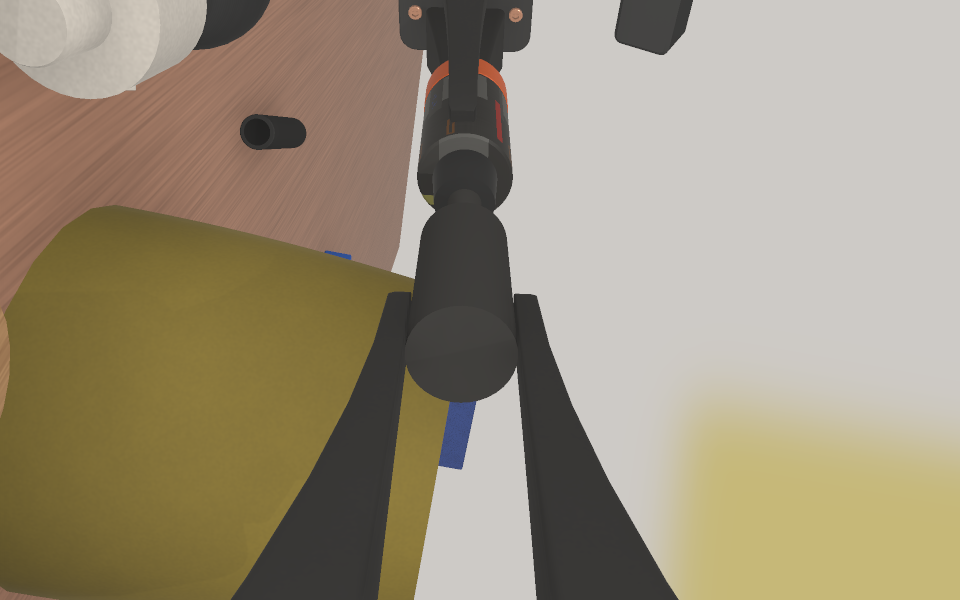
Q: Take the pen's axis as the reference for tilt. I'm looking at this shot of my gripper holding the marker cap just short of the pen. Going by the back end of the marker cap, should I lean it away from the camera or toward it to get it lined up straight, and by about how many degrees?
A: Away from the camera, 9°
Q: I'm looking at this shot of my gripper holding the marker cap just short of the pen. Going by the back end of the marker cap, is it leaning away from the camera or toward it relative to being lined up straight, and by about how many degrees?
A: Toward the camera, 9°
